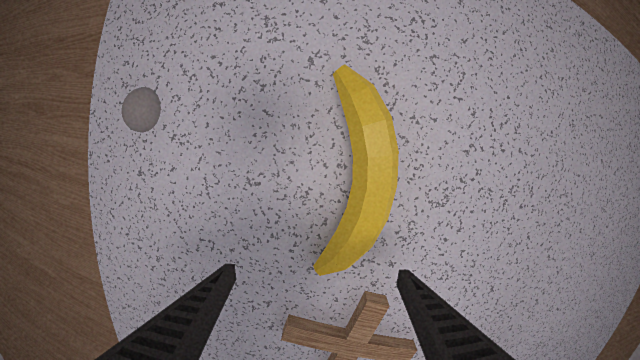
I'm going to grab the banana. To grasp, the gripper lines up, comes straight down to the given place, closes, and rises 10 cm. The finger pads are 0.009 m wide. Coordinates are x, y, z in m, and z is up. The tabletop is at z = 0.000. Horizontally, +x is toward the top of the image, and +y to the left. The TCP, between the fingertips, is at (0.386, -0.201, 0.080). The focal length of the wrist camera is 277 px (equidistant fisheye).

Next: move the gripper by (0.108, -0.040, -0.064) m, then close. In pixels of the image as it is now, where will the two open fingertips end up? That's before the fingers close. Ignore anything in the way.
(318, 64) and (436, 74)

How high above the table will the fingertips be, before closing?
0.016 m

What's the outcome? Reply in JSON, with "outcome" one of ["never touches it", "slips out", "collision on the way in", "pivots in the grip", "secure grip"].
{"outcome": "never touches it"}
